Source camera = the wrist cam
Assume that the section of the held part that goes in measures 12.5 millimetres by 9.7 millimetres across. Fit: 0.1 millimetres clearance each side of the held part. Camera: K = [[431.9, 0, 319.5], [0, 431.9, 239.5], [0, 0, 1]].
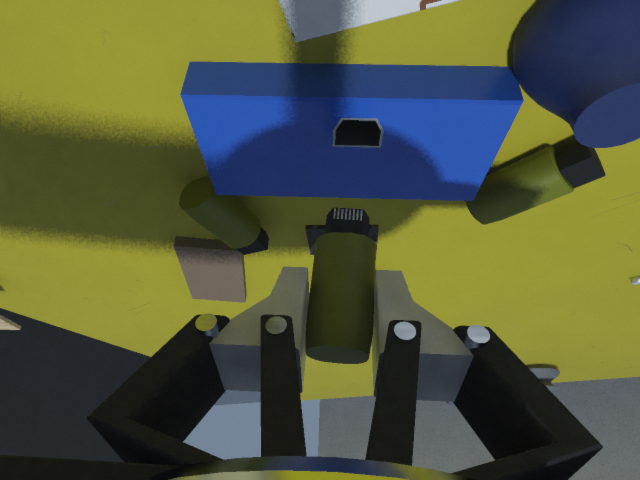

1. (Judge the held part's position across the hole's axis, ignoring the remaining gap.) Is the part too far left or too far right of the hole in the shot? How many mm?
Left, 3 mm
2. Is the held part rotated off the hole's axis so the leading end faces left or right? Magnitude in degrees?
right, 4°
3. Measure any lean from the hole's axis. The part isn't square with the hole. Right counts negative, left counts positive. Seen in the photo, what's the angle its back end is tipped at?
4°
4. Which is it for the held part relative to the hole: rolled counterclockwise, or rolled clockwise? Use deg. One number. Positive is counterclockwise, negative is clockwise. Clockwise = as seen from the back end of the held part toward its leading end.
1
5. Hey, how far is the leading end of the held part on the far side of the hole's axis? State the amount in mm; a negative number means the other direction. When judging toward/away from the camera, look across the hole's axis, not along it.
15
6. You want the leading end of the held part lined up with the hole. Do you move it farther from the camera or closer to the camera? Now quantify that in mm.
closer, 15 mm
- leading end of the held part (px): [348, 217]
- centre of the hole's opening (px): [358, 133]
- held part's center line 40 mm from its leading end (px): [337, 352]
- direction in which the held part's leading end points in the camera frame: [0.10, -0.85, 0.51]
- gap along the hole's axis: 18 mm
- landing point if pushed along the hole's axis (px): [348, 168]
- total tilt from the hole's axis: 4°
